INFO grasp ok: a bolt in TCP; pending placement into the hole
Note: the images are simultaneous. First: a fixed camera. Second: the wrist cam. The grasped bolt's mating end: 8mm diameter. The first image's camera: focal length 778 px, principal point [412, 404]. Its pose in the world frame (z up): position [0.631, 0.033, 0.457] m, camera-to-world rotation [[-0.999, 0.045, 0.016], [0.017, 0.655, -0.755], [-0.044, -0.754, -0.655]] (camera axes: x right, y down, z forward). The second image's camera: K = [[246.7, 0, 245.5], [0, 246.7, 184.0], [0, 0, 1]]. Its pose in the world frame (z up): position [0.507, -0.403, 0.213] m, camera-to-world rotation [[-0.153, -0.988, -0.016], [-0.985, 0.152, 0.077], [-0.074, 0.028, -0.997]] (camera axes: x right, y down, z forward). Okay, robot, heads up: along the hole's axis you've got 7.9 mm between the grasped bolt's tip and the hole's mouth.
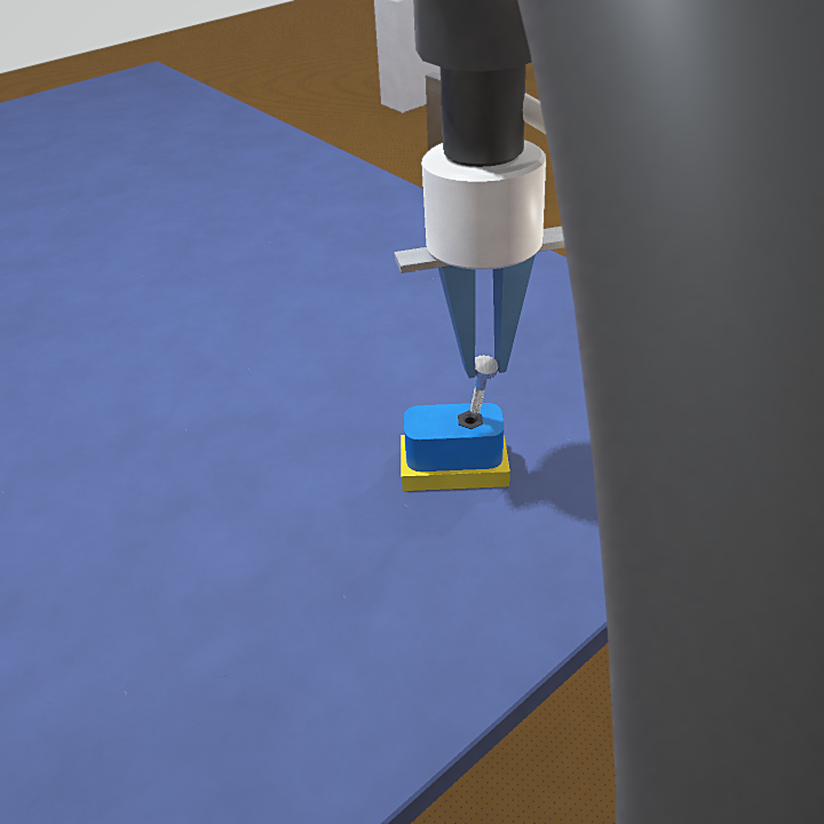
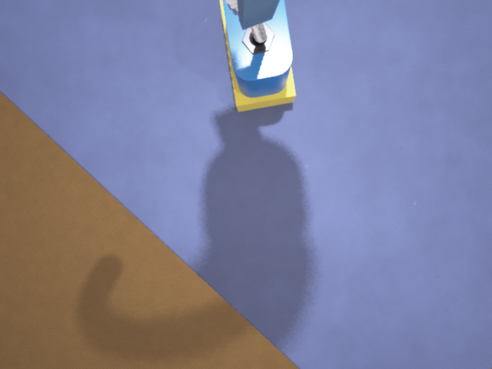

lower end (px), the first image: [475, 410]
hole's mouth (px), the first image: [470, 418]
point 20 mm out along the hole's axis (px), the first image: [470, 399]
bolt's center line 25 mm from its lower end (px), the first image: [480, 388]
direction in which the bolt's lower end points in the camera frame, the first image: [-0.09, 0.66, 0.75]
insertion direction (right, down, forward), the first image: [0.04, 0.75, 0.66]
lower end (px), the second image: [260, 35]
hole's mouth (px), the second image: [258, 37]
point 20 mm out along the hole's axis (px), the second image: [257, 17]
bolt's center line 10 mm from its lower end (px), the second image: [258, 28]
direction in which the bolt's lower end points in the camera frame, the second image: [0.19, -0.18, 0.97]
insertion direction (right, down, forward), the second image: [0.07, -0.03, 1.00]
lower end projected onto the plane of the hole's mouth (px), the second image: [261, 42]
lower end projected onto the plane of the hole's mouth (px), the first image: [474, 417]
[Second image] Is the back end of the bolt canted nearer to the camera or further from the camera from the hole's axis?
nearer
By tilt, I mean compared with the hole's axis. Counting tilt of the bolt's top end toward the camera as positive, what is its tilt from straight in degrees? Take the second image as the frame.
8°
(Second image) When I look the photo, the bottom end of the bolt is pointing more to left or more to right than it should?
right
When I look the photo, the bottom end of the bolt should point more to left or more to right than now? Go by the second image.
left
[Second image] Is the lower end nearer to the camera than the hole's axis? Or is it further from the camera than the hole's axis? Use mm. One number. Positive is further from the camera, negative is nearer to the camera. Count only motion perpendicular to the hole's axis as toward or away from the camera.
-3.5
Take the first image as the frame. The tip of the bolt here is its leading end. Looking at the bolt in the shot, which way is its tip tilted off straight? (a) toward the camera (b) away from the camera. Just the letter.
b
